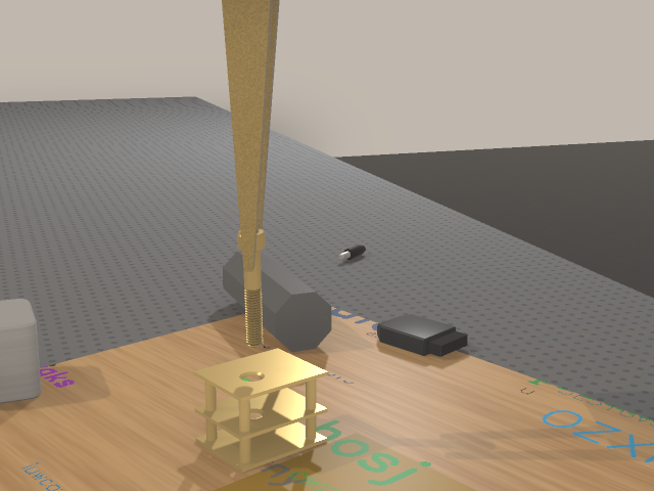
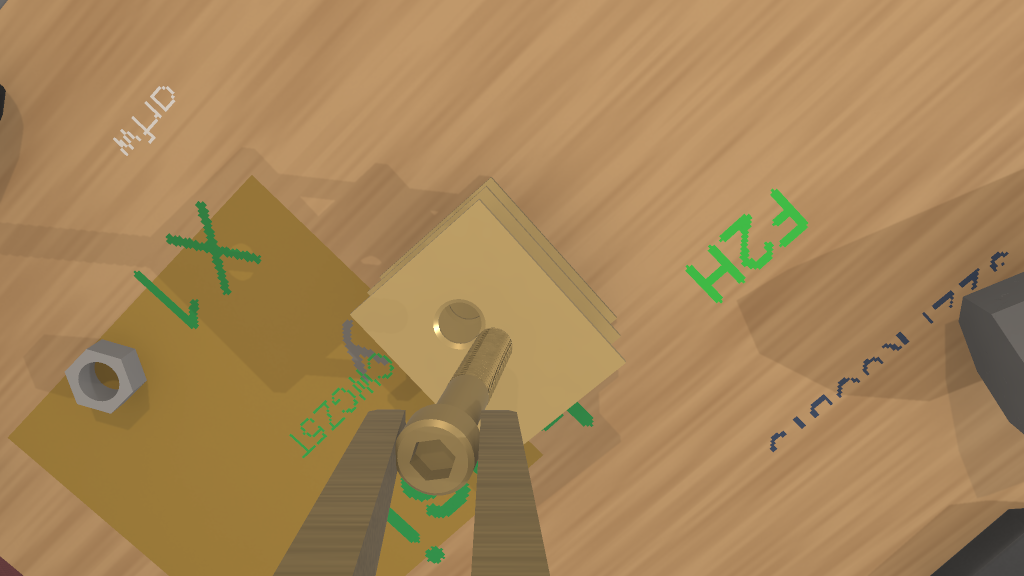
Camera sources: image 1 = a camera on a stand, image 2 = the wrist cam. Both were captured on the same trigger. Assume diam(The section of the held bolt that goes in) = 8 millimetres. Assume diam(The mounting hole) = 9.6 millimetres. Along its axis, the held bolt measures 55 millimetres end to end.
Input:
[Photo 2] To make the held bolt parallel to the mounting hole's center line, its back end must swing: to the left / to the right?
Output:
Right
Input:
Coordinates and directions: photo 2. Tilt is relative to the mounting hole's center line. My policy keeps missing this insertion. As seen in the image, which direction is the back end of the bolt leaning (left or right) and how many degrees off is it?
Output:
Left, 5 degrees
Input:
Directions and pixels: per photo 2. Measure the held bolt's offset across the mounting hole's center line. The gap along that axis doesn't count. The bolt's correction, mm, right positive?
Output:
-8.3 mm
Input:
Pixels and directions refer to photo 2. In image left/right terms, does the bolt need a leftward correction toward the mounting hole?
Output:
Yes
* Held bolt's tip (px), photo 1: [254, 343]
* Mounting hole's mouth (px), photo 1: [252, 376]
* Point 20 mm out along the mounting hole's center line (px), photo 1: [251, 335]
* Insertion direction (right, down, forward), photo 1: [-0.01, 0.97, 0.25]
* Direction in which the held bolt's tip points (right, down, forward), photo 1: [0.00, 0.94, 0.34]
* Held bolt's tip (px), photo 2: [494, 345]
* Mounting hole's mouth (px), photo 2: [459, 324]
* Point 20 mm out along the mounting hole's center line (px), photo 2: [448, 354]
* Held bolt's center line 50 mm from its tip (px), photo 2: [439, 446]
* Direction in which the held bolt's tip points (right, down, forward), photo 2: [0.15, -0.25, 0.96]
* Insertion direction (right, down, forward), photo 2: [0.05, -0.26, 0.96]
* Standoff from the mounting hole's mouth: 12.7 mm
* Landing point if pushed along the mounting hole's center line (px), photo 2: [498, 326]
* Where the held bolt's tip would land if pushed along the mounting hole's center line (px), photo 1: [255, 369]
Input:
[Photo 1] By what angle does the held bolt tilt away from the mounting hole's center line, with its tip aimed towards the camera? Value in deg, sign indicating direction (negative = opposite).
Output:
-5
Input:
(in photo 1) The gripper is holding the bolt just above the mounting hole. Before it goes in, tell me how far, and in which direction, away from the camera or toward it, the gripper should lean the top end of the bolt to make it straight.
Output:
5 degrees, away from the camera
